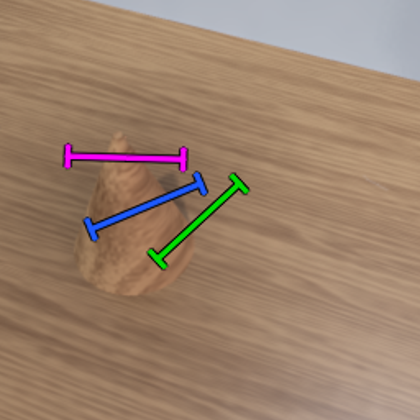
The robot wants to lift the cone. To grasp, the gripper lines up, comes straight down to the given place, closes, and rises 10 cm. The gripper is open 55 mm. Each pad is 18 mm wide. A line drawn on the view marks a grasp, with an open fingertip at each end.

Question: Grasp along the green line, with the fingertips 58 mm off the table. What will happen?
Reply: The fingers miss it, and close on air.
